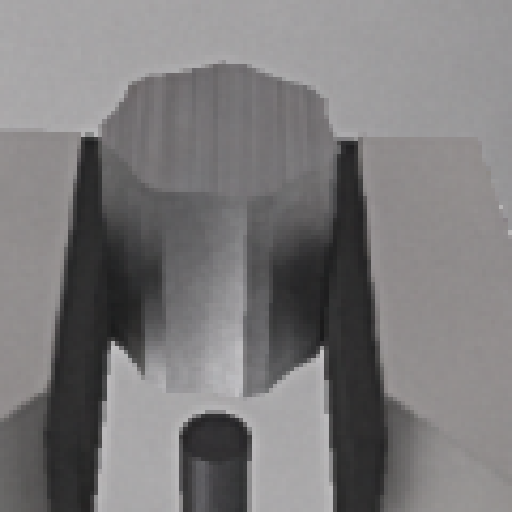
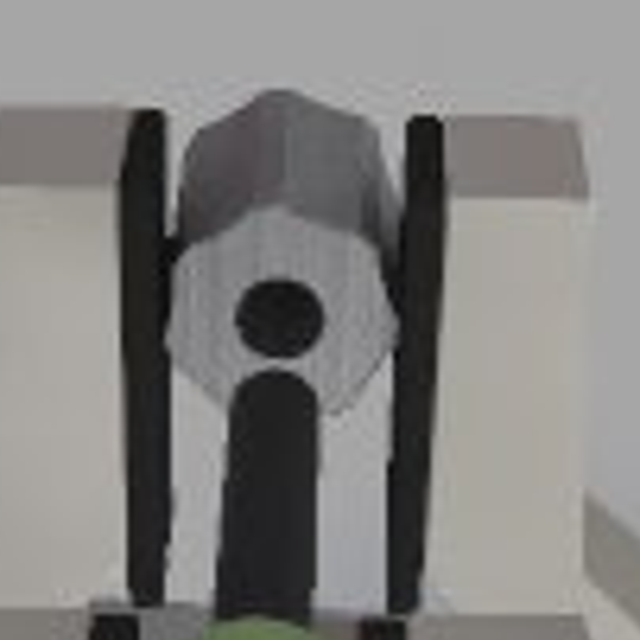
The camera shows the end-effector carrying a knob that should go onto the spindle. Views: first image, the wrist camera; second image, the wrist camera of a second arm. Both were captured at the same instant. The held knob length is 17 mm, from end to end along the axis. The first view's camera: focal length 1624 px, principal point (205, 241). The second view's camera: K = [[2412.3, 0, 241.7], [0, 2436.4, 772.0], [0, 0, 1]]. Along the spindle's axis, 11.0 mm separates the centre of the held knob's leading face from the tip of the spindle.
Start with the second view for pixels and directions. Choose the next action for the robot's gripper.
It's lined up and straight, so guide it straight on.
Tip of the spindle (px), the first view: (215, 436)
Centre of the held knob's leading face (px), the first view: (217, 326)
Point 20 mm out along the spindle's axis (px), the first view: (218, 225)
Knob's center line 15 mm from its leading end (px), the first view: (219, 153)
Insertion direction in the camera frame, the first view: [-0.01, 0.78, 0.62]
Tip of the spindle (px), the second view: (274, 409)
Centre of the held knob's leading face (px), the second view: (279, 319)
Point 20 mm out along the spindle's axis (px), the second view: (283, 252)
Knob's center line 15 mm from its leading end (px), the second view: (286, 211)
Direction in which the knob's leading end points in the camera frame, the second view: [-0.04, 0.62, -0.78]
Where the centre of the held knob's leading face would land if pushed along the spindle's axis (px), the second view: (274, 409)
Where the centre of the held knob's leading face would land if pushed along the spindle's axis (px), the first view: (215, 436)
